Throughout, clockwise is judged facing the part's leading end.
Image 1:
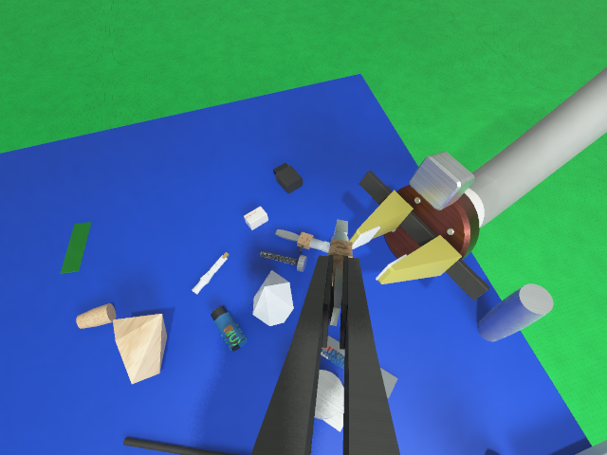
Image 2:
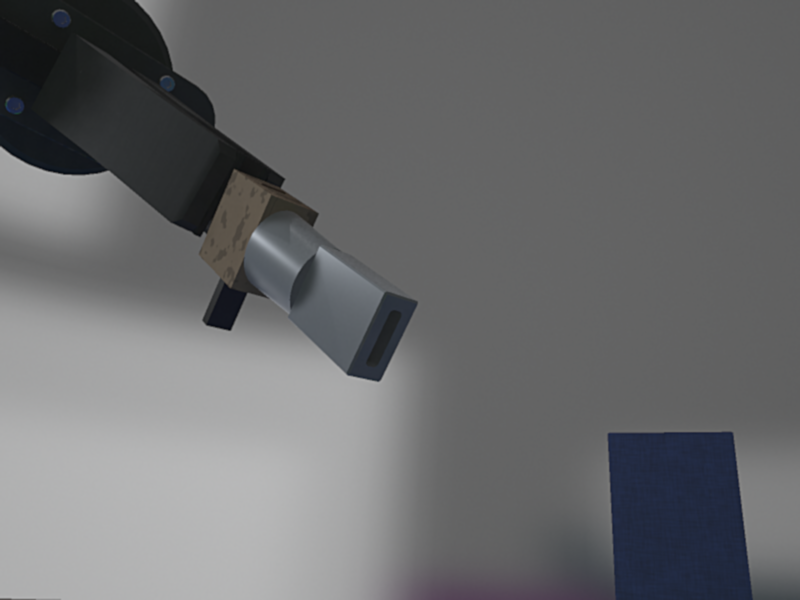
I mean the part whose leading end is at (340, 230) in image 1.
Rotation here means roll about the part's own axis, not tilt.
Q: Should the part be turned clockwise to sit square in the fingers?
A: yes
